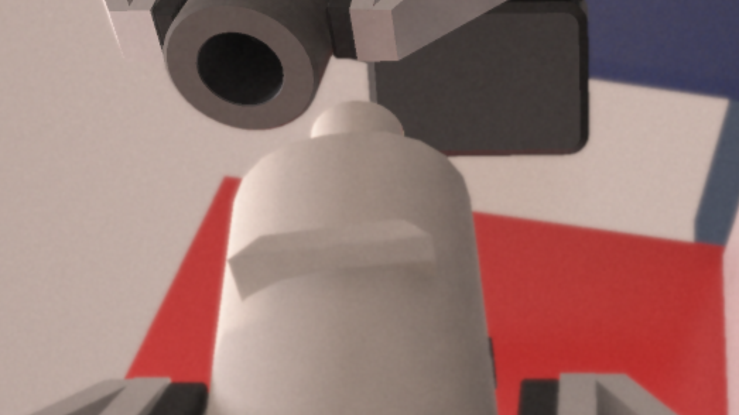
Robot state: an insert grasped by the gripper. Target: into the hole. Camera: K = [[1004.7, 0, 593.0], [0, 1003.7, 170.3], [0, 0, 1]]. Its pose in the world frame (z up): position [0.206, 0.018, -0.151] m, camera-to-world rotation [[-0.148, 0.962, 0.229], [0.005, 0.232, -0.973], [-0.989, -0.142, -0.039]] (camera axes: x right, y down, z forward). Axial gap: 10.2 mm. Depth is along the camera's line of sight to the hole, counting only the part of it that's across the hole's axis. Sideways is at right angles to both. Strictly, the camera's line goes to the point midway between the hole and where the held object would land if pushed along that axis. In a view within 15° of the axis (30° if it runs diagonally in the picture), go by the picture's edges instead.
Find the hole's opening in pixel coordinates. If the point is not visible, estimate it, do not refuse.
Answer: [240, 70]
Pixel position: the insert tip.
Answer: [357, 134]
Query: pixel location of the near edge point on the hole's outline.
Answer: [253, 37]
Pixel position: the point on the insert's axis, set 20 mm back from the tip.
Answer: [358, 336]
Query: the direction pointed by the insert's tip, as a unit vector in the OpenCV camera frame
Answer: [-0.17, -0.66, 0.73]
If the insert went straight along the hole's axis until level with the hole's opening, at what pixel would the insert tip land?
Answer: [379, 66]
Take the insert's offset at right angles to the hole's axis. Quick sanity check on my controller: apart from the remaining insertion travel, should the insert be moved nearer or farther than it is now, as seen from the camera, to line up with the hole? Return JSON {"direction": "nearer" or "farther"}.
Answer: {"direction": "farther"}
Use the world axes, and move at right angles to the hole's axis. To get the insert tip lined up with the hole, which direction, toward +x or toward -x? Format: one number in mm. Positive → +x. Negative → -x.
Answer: 2.1
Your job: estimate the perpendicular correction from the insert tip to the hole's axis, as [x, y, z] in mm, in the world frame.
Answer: [2.1, -0.1, 11.7]
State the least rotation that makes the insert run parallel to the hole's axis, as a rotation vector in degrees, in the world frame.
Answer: [9, -4, 4]
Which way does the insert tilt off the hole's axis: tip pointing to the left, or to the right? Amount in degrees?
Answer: left, 10.9 deg
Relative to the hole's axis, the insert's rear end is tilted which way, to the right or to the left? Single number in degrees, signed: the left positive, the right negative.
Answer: -10.9
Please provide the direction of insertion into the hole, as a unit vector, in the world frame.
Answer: [-0.39, -0.92, 0.06]
